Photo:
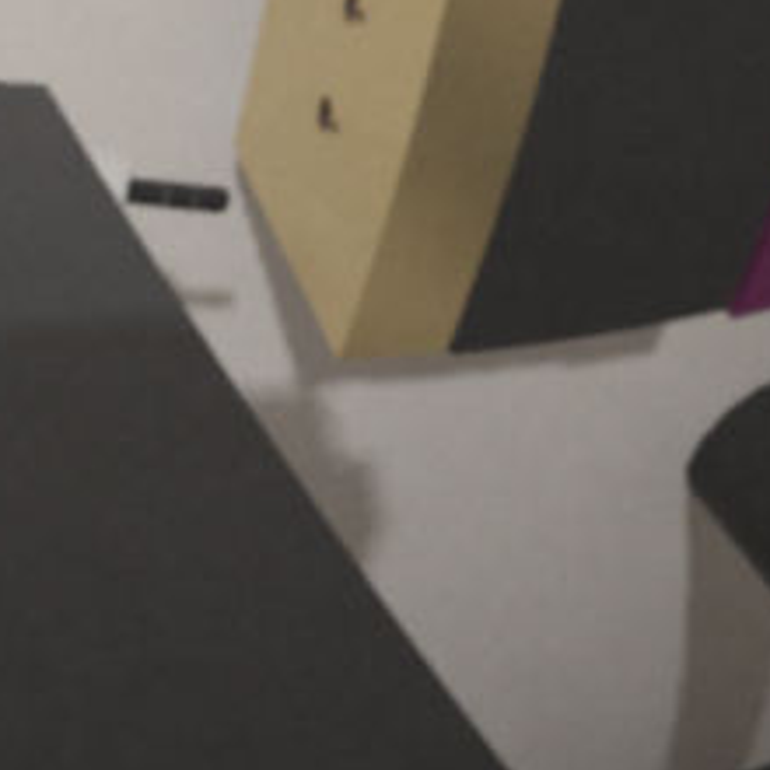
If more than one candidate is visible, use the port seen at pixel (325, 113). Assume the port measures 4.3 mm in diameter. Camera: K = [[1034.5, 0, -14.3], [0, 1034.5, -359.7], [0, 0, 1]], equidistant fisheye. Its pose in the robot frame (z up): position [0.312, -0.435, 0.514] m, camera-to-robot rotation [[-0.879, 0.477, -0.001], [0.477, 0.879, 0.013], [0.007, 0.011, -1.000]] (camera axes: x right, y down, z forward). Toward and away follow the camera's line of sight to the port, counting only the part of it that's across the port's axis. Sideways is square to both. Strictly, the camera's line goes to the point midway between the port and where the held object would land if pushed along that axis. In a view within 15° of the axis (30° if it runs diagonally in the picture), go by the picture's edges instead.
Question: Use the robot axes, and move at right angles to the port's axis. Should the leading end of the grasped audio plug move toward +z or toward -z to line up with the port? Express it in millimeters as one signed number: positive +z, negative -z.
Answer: -30.9
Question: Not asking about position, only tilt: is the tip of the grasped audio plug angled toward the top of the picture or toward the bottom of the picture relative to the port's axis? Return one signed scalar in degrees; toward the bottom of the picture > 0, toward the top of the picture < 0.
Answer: 3
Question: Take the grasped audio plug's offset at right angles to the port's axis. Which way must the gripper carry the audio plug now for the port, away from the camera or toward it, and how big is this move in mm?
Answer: Away from the camera, 28.3 mm.
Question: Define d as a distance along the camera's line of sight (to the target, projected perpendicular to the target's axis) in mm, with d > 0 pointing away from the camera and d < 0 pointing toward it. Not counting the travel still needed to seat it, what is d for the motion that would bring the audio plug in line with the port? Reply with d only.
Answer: 28.3
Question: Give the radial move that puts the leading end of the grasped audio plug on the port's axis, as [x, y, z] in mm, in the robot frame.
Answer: [1.2, 1.6, -30.9]
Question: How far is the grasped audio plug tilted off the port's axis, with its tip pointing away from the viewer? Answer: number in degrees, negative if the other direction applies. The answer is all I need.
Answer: 2
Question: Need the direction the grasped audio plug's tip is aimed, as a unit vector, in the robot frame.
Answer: [-0.76, 0.65, -0.01]
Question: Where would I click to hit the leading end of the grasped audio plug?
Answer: [226, 200]
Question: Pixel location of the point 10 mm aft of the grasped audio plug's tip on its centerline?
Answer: [148, 192]
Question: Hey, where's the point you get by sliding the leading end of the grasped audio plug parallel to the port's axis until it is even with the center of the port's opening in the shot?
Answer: [400, 200]
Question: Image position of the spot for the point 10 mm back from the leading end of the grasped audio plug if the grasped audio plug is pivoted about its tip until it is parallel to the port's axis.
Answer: [146, 197]
